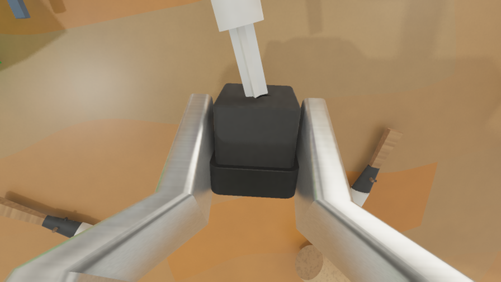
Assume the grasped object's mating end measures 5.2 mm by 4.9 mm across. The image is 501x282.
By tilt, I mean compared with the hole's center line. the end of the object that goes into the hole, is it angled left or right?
right

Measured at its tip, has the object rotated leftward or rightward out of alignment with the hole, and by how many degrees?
Rightward, 15°

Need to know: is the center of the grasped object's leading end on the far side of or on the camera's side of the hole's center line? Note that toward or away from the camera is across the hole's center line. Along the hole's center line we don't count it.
Camera's side

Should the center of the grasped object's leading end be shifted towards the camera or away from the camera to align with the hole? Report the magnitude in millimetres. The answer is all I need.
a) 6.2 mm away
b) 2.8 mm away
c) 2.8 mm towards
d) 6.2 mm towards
a
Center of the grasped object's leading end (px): (257, 94)
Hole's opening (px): (257, 94)
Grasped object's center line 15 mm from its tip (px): (240, 22)
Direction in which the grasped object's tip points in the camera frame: [0.23, 0.86, 0.45]
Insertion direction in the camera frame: [-0.03, 0.88, 0.47]
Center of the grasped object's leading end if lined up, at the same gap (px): (258, 86)
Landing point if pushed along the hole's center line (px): (257, 101)
